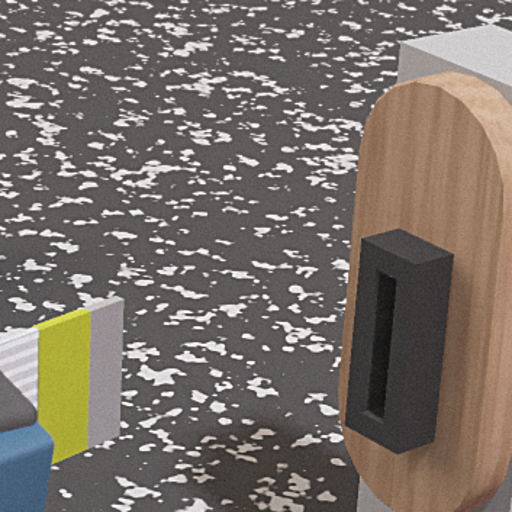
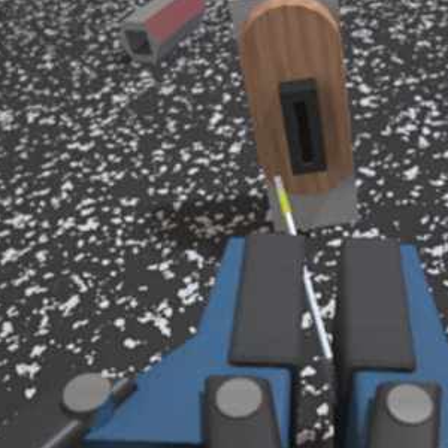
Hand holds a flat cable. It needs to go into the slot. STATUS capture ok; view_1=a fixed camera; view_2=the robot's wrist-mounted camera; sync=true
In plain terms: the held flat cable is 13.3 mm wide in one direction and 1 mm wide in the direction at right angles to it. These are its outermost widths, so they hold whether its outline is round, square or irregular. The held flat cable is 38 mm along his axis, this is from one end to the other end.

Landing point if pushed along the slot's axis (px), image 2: (278, 124)
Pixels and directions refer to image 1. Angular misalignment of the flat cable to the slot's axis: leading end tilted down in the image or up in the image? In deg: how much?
Up, 4°
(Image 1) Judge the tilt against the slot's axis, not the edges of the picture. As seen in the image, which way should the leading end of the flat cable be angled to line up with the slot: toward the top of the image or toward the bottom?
bottom
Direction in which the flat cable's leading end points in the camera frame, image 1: [0.59, -0.22, 0.77]
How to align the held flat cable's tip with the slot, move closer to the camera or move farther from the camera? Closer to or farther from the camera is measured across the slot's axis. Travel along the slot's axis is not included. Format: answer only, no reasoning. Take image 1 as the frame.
Closer
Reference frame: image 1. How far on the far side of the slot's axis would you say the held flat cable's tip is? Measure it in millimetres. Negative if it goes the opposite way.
2
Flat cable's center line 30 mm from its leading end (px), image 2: (321, 341)
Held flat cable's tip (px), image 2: (283, 207)
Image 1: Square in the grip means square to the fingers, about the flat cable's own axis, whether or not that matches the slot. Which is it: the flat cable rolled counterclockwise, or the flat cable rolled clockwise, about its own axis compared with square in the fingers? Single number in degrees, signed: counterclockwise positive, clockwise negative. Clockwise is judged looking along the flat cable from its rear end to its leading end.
11
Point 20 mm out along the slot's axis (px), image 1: (217, 396)
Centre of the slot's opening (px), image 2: (304, 134)
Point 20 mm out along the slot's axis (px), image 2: (311, 191)
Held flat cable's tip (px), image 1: (117, 366)
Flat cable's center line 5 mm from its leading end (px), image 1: (76, 382)
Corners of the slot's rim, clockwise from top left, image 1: (377, 272), (394, 280), (381, 420), (364, 411)
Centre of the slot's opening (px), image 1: (379, 346)
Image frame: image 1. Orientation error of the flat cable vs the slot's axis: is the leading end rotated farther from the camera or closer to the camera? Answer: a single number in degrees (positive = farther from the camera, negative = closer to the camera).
6
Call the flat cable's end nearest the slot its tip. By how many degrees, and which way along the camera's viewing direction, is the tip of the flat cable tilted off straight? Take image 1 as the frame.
6° away from the camera
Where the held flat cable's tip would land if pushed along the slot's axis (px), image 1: (348, 300)
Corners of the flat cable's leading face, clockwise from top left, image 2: (273, 177), (279, 175), (292, 236), (287, 237)
